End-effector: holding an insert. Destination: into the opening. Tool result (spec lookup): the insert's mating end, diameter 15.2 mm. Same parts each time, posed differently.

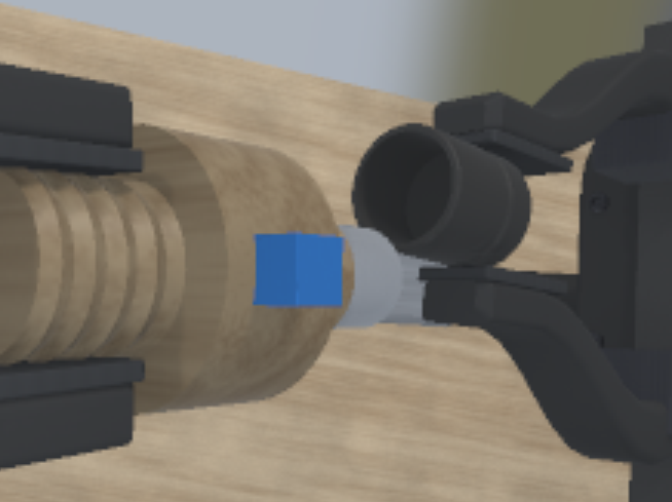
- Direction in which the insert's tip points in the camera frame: [0.64, 0.03, 0.76]

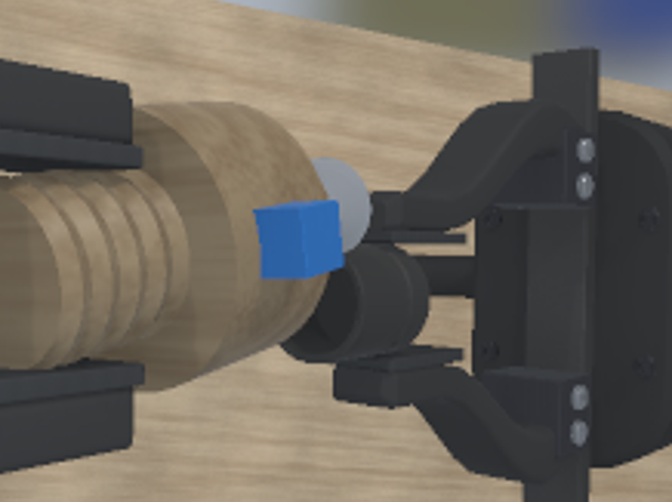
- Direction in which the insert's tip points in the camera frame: [0.55, -0.17, 0.82]

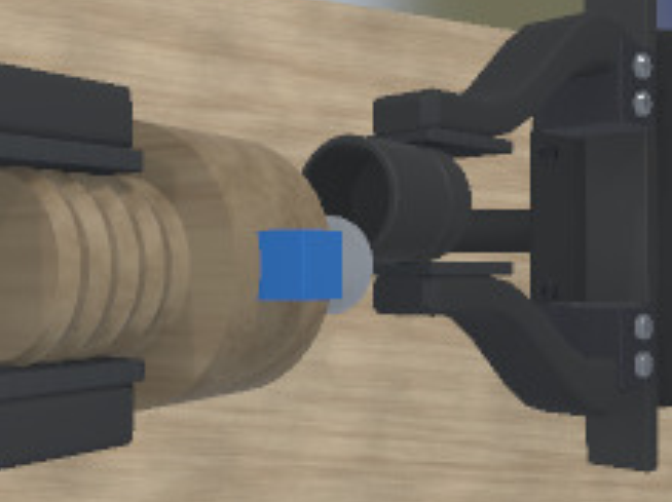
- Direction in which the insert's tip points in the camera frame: [0.55, 0.00, 0.83]

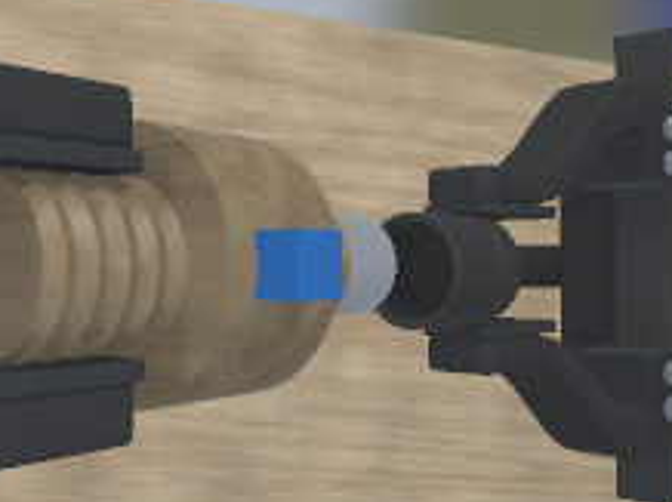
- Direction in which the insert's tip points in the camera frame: [0.63, 0.00, 0.78]

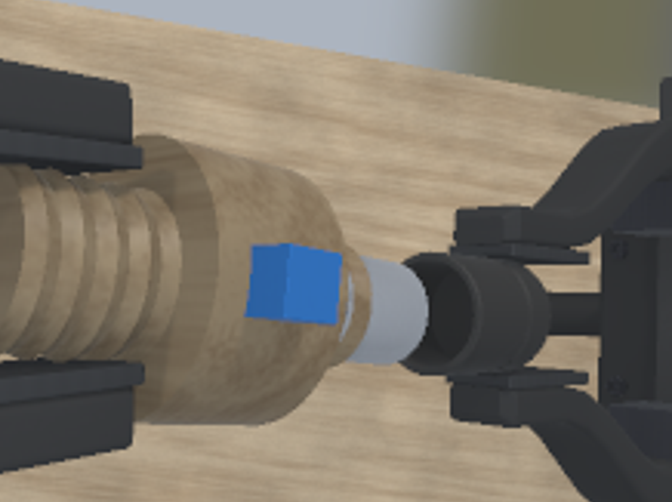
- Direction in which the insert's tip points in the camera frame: [0.72, 0.13, 0.68]

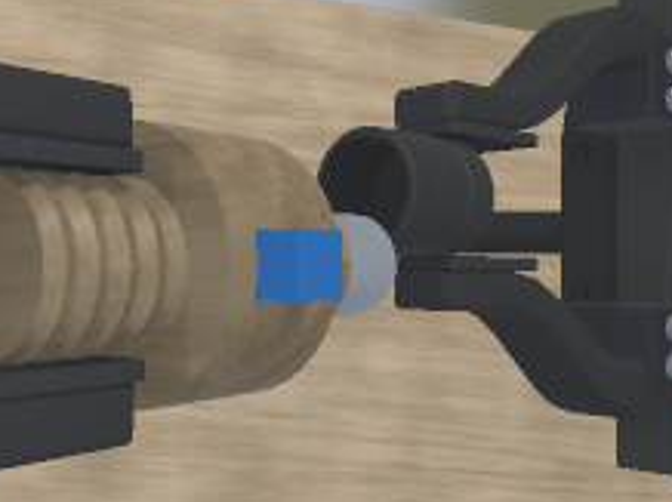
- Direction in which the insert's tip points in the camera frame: [0.63, 0.00, 0.78]

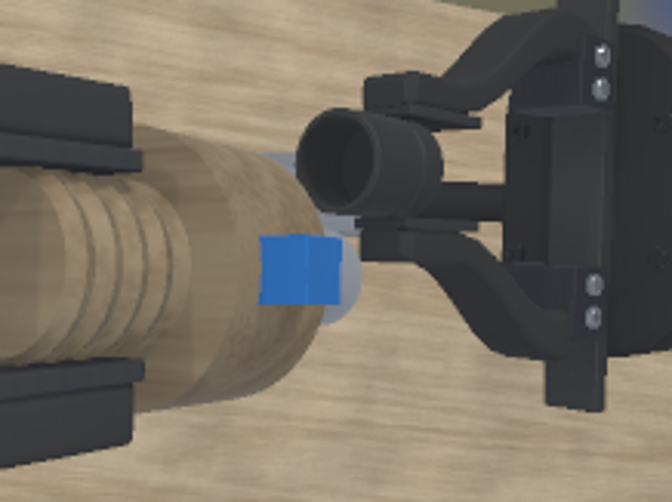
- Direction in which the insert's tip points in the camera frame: [0.52, 0.03, 0.85]

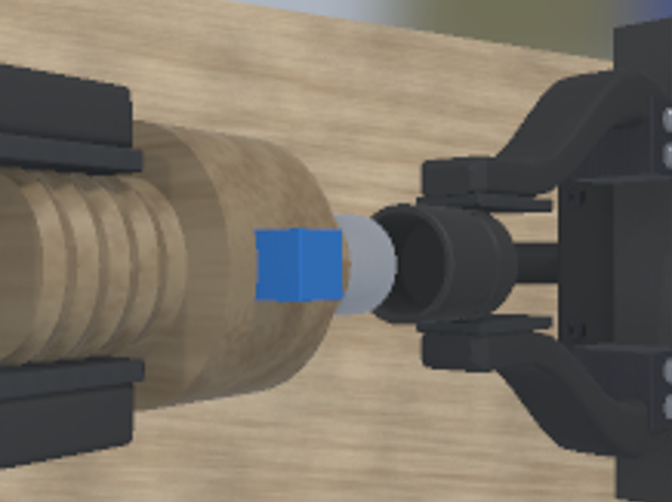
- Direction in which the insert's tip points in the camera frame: [0.63, 0.00, 0.78]
